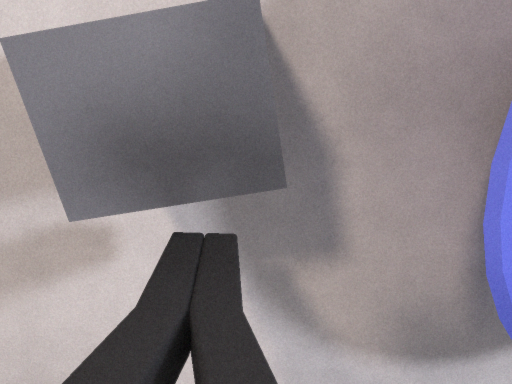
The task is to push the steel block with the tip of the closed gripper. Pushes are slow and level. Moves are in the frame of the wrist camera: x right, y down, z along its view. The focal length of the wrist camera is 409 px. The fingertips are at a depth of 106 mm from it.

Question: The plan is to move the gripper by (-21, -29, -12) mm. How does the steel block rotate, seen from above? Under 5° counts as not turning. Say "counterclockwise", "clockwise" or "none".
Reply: clockwise

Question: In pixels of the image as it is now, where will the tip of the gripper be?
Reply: (106, 138)

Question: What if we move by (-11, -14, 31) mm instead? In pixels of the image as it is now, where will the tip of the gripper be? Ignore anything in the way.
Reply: (184, 199)

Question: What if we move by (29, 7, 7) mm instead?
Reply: (313, 276)
